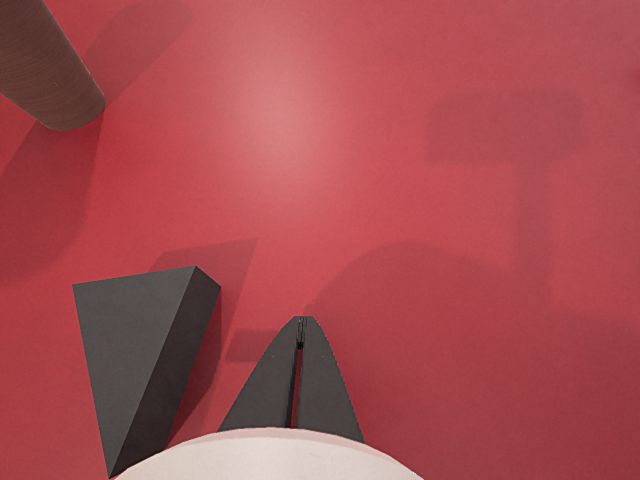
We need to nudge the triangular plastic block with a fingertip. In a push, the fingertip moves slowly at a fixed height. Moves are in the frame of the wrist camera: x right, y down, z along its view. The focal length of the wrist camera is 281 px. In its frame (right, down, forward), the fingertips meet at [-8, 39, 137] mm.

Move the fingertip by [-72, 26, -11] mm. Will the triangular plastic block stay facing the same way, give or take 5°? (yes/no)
no
